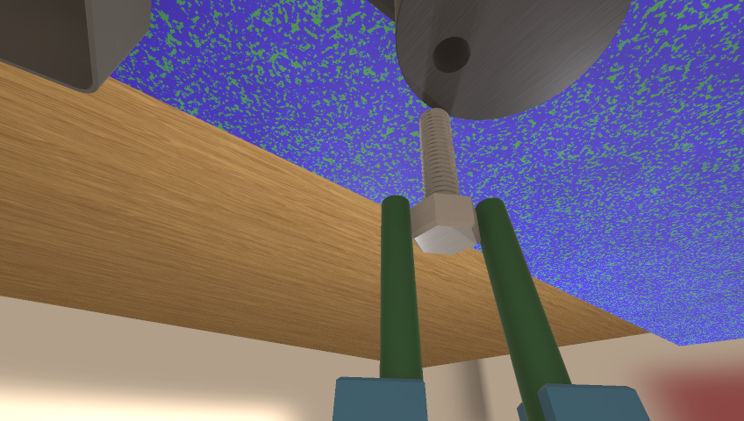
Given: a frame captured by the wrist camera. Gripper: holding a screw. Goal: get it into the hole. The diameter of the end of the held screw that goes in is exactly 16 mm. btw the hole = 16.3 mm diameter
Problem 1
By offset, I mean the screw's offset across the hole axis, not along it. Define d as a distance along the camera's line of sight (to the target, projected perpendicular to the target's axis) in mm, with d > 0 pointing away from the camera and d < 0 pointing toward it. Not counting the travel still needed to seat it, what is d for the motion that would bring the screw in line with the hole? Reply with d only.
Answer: -32.3

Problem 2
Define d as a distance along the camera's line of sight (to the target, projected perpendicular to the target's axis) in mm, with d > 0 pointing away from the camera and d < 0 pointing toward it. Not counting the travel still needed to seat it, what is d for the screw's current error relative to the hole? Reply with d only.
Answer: 32.3

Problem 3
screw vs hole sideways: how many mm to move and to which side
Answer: 12.4 mm, right
